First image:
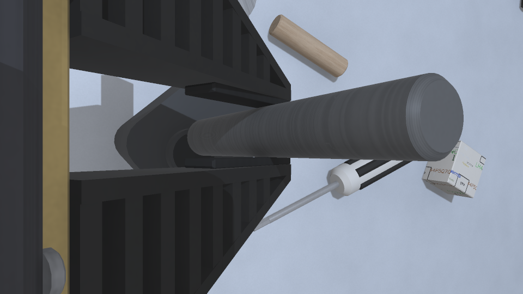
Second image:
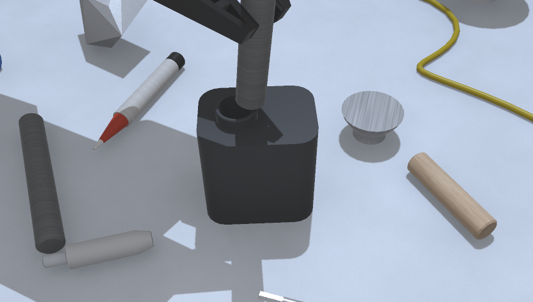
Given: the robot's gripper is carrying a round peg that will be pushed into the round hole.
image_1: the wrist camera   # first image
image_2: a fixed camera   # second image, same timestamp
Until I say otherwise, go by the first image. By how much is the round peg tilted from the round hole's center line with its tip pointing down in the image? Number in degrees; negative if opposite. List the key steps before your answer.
Tip at [203, 137]
50 mm back along its center line: [281, 130]
If it were straight, that would be at [267, 140]
The difference has a component of 11.7 px up in the image
At about 4.21 px/mm, that's 11.7 / 4.21 = 2.8 mm
Its tail end leans asin(2.8 / 50) = 3° that way, so its tip points down in the image
=> 3
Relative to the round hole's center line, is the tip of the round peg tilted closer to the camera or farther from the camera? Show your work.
If it were straight, the round peg would be seen about 17° from end-on
It's seen about 22° from end-on
Its tail end leans 22 - 17 = 5° farther from the camera, so its tip points closer to the camera
=> closer
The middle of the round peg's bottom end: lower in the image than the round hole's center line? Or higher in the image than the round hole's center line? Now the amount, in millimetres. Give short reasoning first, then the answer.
Tip at [203, 137], round hole at [194, 153]
Gap along the axis ≈ 0.6 mm
Pushed straight in, it lands at [202, 137]
Its miss has a component of 17.1 px up in the image
Scale that way ≈ 2.79 px/mm
Offset = 17.1 / 2.79 = 6.1 mm
=> higher, 6.1 mm
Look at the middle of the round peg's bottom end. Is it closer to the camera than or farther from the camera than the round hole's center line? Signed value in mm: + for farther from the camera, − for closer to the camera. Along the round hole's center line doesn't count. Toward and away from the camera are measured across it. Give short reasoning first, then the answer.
The first image: tip at [203, 137], round hole at [194, 153]
The second image: tip at [250, 101], round hole at [236, 107]
Let g be the gap along the axis, d the offset away from the first image's camera, and s the offset downward in the first image
s ≈ -6.1 mm
In the first image it looks 2.0 mm out along the axis: 0.28 g + 0.96 d + 0.08 s = 2.0
In the second image it looks 1.9 mm out along the axis: 0.76 g - 0.49 d - 0.43 s = 1.9
Solving: g = 0.6 mm, d = 2.4 mm
=> 2.4
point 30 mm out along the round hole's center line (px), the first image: [224, 159]
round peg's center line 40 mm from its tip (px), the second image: [256, 21]
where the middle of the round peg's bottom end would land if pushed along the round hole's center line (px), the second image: [250, 102]
